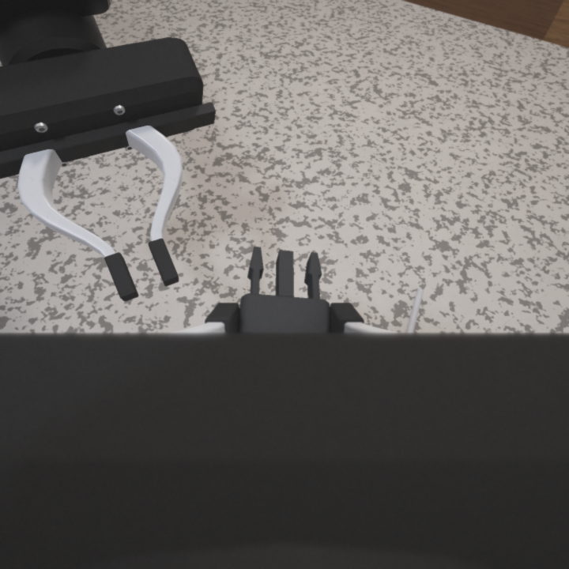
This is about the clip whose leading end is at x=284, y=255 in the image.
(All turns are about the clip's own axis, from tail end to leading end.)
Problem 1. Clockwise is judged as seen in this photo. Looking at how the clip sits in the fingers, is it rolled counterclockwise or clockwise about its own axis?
clockwise
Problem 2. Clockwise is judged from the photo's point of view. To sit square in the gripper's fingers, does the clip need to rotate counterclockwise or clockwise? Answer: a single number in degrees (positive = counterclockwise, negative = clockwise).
+10
